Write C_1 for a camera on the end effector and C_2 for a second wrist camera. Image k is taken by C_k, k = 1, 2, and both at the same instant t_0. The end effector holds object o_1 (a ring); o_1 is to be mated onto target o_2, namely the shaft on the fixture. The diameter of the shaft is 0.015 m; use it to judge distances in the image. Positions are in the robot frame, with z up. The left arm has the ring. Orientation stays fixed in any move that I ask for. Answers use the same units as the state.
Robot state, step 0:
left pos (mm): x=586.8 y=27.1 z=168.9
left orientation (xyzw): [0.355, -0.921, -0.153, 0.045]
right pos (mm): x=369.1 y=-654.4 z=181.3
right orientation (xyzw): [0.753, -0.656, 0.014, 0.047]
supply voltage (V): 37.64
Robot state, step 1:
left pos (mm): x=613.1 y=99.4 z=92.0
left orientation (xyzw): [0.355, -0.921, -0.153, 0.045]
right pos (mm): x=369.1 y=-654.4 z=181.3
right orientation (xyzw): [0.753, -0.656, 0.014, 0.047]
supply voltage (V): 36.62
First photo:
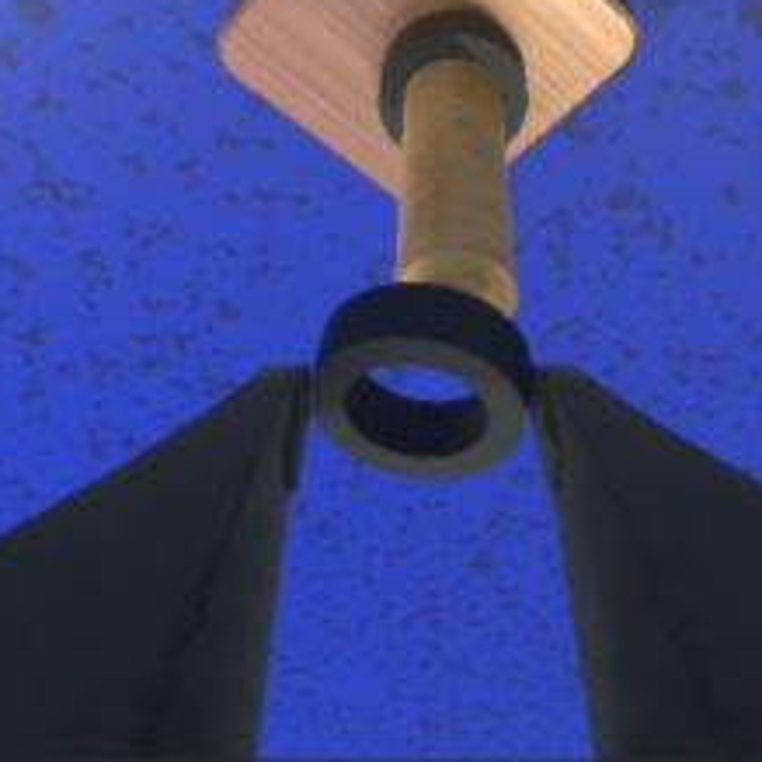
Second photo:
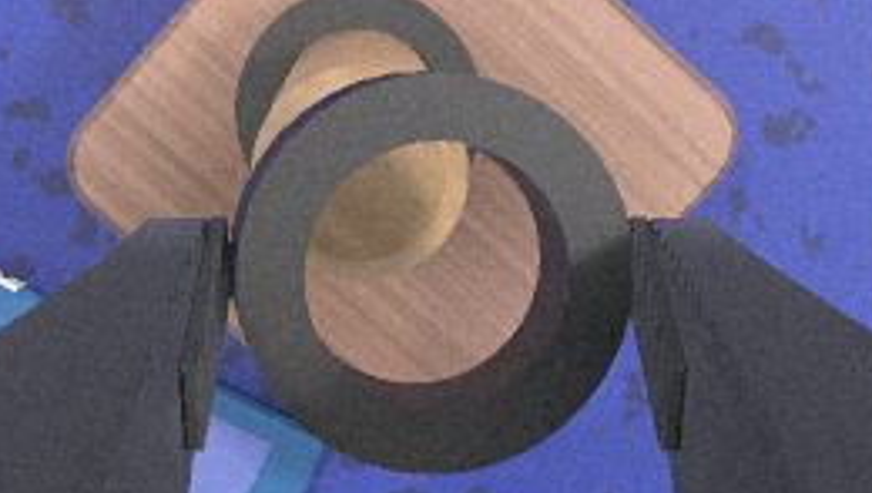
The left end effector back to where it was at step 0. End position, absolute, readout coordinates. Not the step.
x=586.8 y=27.1 z=168.9
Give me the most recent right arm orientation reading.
[0.753, -0.656, 0.014, 0.047]
